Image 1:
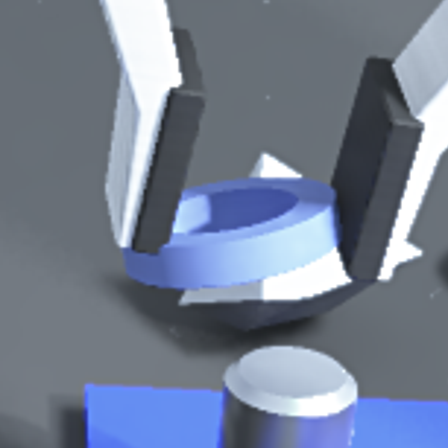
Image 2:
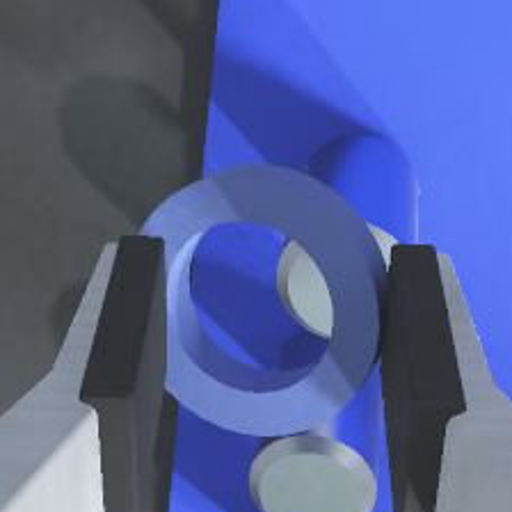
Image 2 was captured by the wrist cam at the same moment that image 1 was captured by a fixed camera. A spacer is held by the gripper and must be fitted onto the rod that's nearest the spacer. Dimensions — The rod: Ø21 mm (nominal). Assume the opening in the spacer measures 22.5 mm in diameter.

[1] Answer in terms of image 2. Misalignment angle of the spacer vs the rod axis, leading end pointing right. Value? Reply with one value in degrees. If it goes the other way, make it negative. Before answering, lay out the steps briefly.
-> Leading end at (266, 290)
10 mm back along its center line: (238, 316)
If it were straight, that would be at (255, 332)
The difference has a component of 19.9 px left
At about 8.13 px/mm, that's 19.9 / 8.13 = 2.4 mm
Its back end leans asin(2.4 / 10) = 14° that way, so its leading end points right
=> 14
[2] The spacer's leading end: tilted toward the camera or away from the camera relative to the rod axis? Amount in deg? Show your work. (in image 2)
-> Leading end at (266, 290)
10 mm back along its center line: (238, 316)
If it were straight, that would be at (255, 332)
The difference has a component of 10.5 px toward the camera
At about 6.88 px/mm, that's 10.5 / 6.88 = 1.5 mm
Its back end leans asin(1.5 / 10) = 9° that way, so its leading end points away from the camera
=> 9 degrees away
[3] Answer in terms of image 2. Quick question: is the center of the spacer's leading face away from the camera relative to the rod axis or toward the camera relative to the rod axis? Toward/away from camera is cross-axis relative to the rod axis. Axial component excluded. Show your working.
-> Image 2: leading end at (266, 290), rod at (344, 289)
Image 1: leading end at (233, 252), rod at (292, 371)
Let g be the gap along the axis, d the offset away from image 2's camera, and s the offset to the right in image 2
s ≈ -10.6 mm
In image 2 it looks 1.7 mm out along the axis: 0.52 g + 0.85 d + 0.05 s = 1.7
In image 1 it looks 17.5 mm out along the axis: 0.88 g - 0.47 d + 0.05 s = 17.5
Solving: g = 16.5 mm, d = -7.5 mm
=> toward
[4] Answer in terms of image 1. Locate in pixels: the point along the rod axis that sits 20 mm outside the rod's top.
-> (306, 257)
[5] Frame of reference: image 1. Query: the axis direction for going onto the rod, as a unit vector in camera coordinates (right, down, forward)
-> [-0.10, 0.89, 0.44]
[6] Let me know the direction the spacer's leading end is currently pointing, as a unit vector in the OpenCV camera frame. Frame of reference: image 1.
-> [0.15, 0.94, 0.30]
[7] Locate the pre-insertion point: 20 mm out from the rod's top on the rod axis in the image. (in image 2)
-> (333, 369)
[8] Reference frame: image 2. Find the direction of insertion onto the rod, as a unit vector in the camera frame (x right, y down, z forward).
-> [0.12, -0.37, 0.92]
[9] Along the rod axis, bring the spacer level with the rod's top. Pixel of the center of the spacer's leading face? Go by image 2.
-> (282, 231)
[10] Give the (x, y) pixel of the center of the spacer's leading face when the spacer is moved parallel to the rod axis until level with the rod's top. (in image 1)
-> (223, 344)
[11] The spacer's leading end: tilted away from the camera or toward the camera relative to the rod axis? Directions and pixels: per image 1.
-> toward
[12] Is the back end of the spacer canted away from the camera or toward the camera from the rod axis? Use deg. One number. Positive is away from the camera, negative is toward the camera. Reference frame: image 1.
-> 8
